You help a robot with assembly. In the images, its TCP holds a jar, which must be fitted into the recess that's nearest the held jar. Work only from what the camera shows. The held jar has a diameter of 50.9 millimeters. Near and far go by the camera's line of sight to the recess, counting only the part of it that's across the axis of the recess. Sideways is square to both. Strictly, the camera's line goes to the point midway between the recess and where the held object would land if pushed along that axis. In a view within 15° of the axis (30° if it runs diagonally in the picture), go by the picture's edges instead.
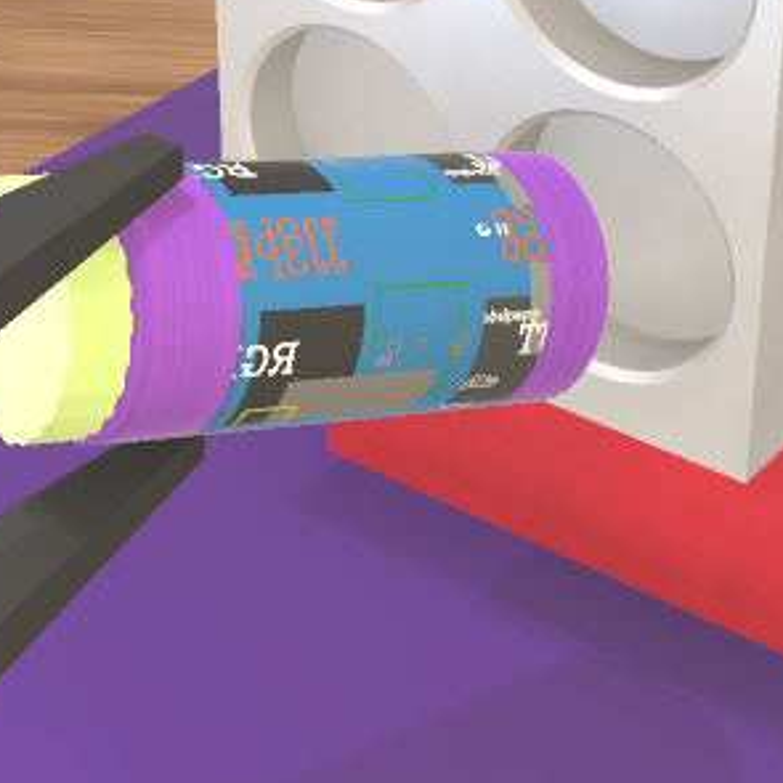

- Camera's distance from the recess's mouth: 54.1 cm
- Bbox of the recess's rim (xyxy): [487, 118, 726, 375]
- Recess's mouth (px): (602, 249)
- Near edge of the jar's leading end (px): (598, 224)
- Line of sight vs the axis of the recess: 43°
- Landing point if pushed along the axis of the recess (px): (593, 231)

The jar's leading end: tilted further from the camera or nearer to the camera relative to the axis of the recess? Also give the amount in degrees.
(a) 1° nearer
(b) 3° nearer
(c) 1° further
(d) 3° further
b
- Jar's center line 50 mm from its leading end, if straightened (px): (386, 385)
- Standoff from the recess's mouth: 21.9 mm

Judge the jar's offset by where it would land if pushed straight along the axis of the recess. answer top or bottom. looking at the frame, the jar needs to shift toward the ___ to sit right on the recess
bottom
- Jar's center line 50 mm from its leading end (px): (329, 289)
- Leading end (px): (534, 275)
